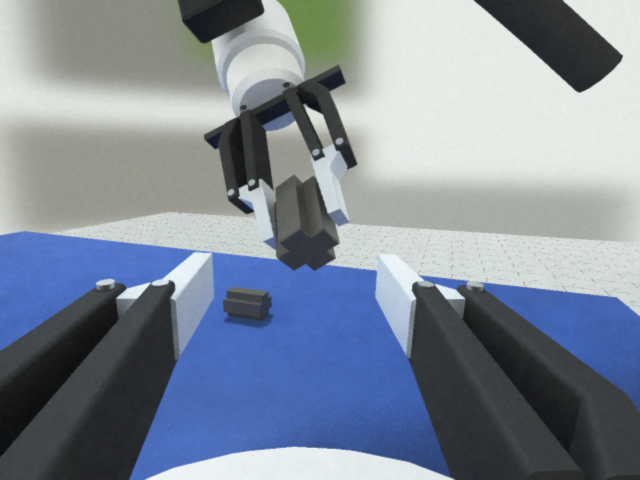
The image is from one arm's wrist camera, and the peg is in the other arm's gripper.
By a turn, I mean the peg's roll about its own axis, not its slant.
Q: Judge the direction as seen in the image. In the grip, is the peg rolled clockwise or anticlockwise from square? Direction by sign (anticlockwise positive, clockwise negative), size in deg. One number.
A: 12
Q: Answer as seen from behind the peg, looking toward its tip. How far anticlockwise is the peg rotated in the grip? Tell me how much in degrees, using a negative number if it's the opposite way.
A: -12
